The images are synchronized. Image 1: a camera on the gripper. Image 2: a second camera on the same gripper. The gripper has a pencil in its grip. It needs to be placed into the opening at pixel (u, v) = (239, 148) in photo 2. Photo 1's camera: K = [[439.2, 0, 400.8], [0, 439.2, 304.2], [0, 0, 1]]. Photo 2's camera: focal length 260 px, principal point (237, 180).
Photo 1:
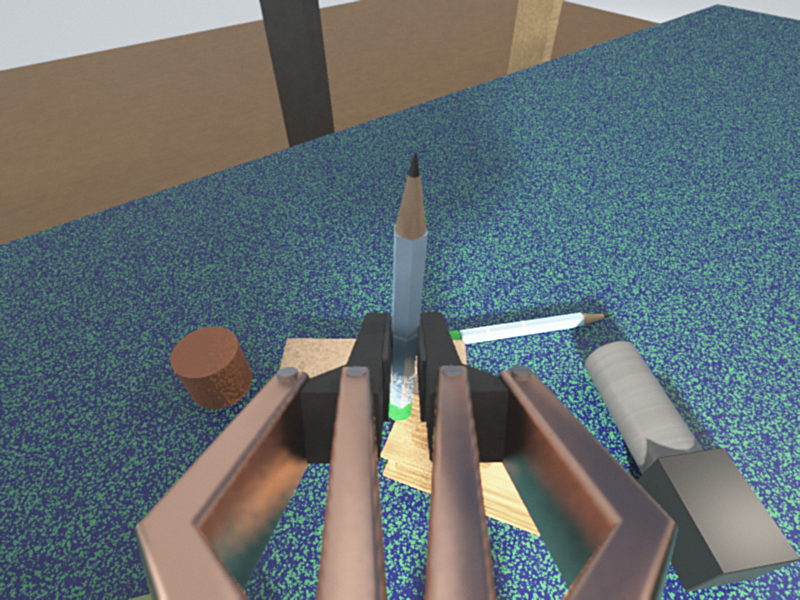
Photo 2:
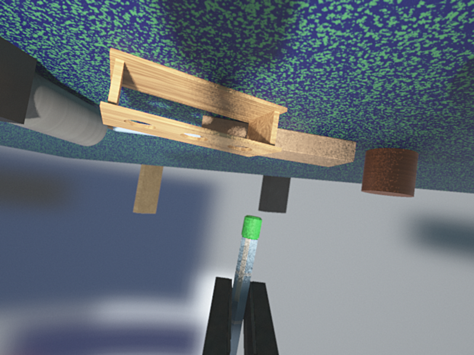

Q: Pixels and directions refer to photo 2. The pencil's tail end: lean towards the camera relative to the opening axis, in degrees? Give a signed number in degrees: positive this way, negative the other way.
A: 0

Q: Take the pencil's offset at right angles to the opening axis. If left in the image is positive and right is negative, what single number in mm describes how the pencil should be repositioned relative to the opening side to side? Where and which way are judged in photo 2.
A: +12.0 mm

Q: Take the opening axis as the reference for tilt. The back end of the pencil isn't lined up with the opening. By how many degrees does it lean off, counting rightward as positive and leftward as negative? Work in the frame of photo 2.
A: -2°

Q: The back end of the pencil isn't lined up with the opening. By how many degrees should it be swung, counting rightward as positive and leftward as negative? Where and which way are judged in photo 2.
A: +2°

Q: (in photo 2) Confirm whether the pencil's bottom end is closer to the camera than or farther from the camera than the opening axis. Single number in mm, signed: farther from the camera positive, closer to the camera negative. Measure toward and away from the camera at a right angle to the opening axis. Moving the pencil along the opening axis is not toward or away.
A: -5.6

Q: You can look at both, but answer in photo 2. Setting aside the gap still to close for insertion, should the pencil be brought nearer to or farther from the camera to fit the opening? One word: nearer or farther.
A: farther
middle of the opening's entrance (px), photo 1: (425, 436)
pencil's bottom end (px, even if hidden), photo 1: (399, 412)
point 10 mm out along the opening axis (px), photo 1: (426, 425)
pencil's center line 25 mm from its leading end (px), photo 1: (402, 375)
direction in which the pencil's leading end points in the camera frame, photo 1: [-0.03, 0.69, 0.72]
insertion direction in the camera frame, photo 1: [0.01, 0.69, 0.73]
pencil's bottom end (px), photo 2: (253, 216)
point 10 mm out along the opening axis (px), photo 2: (237, 167)
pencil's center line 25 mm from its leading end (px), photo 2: (244, 267)
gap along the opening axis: 33.5 mm
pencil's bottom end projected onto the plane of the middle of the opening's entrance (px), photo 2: (263, 149)
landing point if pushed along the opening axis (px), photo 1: (400, 450)

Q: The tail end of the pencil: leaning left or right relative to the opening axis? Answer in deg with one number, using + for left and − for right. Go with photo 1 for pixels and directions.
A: -2
